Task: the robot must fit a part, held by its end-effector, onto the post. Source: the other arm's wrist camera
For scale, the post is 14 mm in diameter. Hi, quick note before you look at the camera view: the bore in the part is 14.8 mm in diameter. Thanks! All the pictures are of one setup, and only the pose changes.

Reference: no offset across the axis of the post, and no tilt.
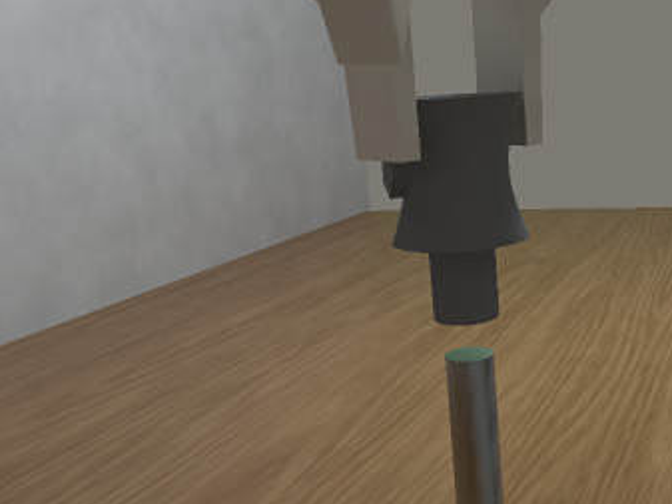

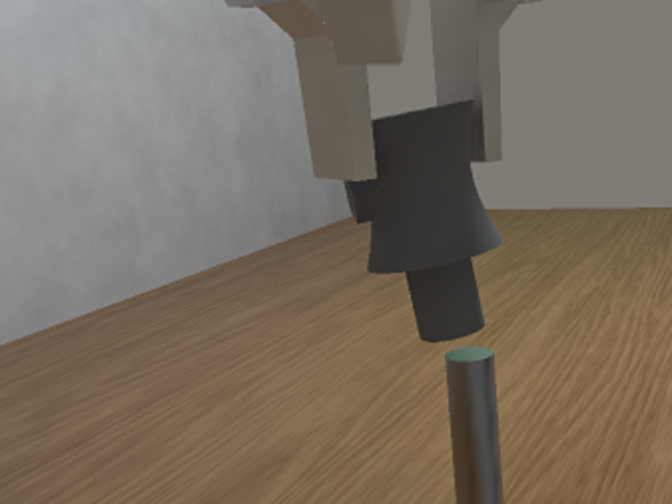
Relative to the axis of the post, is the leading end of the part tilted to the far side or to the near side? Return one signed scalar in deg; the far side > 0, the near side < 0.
-1.4
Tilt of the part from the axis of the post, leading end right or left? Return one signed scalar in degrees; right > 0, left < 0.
8.0
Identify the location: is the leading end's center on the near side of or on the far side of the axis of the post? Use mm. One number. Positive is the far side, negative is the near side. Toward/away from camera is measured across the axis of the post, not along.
-2.3
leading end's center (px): (452, 331)
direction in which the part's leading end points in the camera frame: [0.19, 0.97, 0.17]
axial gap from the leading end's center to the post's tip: 7.6 mm

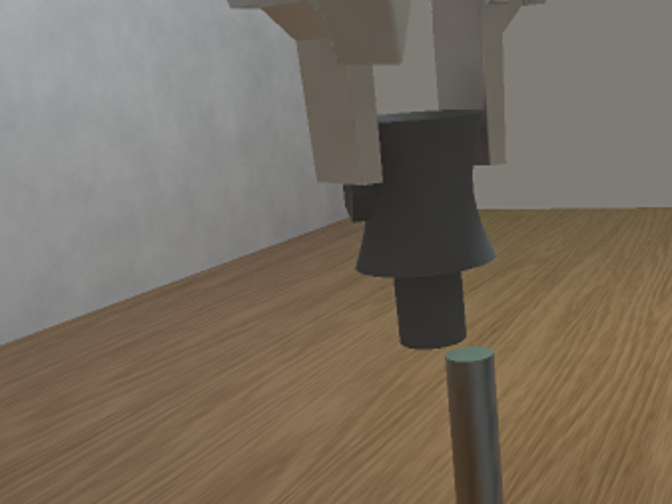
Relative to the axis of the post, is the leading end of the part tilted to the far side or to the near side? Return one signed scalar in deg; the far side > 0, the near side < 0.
0.8
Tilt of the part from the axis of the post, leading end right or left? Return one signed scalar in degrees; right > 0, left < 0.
0.8
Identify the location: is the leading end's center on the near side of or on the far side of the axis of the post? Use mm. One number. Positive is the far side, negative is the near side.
-4.0
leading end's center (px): (433, 339)
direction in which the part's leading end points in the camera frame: [0.07, 0.98, 0.20]
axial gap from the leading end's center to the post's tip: 6.4 mm

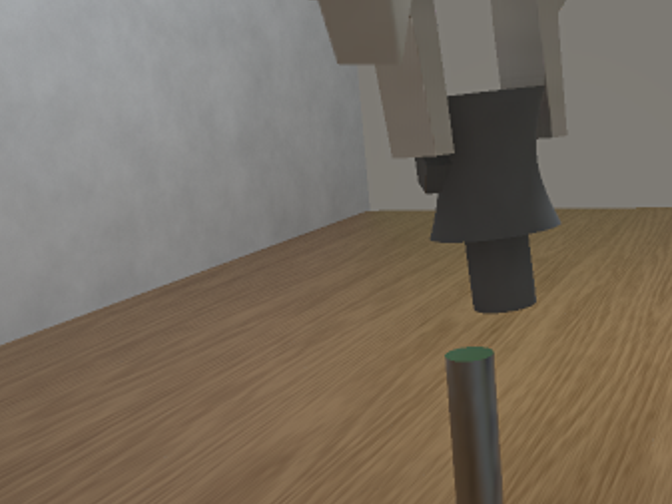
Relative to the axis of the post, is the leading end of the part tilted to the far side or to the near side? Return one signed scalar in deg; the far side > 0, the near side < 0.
-2.5
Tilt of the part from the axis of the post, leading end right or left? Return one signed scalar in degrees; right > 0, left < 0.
3.5
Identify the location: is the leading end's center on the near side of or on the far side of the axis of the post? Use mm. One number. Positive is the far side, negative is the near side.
9.0
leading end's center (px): (505, 305)
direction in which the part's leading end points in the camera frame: [0.12, 0.98, 0.14]
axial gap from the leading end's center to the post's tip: 11.0 mm

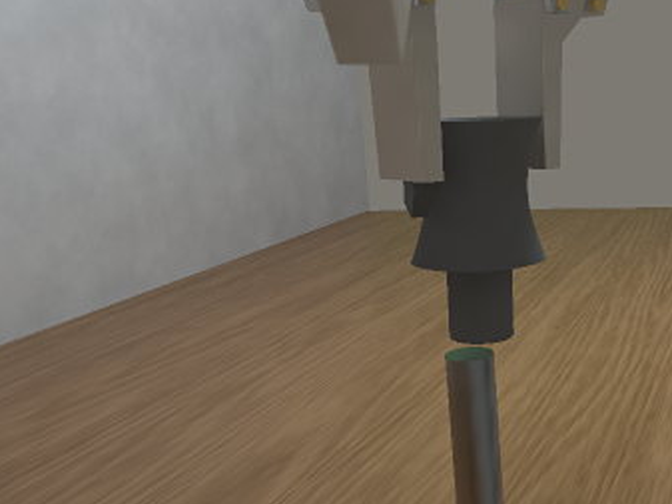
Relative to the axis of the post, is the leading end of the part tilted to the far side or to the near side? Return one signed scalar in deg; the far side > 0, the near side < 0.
-1.3
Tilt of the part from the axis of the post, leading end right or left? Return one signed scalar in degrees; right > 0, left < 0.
-1.6
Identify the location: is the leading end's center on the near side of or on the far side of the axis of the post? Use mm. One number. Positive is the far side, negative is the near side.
2.9
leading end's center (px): (481, 335)
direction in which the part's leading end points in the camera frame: [0.03, 0.99, 0.16]
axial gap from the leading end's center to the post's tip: 4.2 mm

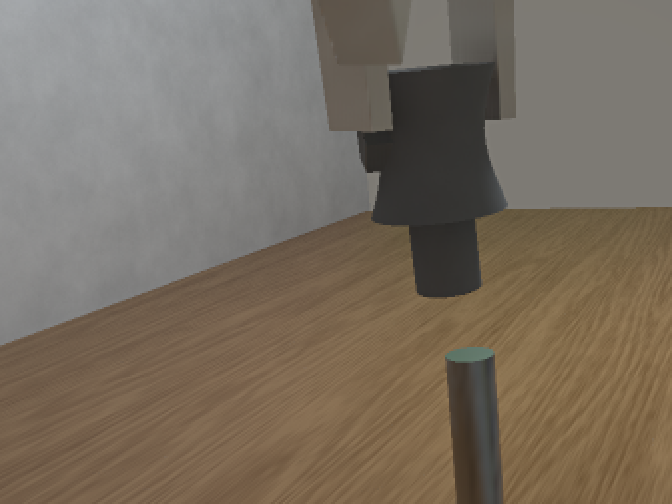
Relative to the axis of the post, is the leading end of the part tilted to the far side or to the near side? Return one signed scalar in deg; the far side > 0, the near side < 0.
1.7
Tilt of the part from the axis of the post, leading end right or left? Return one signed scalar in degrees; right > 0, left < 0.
2.2
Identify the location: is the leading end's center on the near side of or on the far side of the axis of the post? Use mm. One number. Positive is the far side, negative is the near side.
3.1
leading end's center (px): (449, 288)
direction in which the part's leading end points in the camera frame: [0.09, 0.97, 0.21]
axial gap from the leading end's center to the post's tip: 18.8 mm

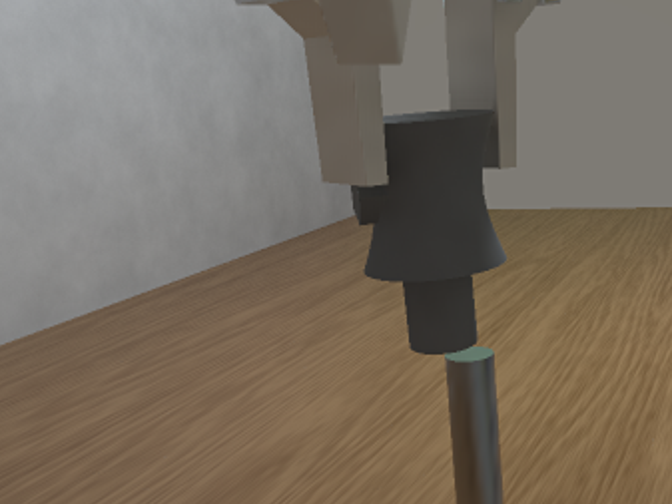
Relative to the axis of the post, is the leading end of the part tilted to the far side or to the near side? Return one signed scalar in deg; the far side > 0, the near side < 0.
0.8
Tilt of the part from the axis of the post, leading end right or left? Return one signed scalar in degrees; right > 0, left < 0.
1.3
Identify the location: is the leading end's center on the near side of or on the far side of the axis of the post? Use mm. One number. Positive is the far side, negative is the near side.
-9.3
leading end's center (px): (444, 343)
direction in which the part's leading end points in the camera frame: [0.07, 0.98, 0.20]
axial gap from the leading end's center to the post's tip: 6.3 mm

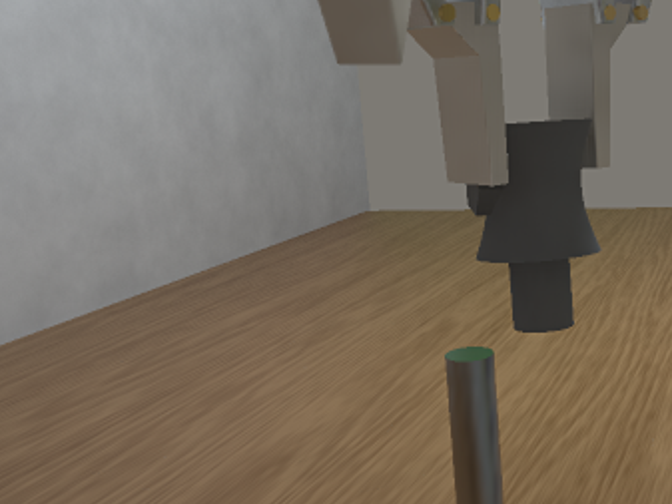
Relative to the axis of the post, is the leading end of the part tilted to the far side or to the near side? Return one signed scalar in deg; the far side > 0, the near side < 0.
-5.0
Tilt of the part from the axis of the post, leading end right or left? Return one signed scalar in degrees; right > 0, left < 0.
0.8
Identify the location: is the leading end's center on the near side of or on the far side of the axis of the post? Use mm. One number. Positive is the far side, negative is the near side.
19.6
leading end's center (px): (543, 326)
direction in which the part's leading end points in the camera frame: [0.07, 0.99, 0.10]
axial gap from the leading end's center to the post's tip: 0.9 mm
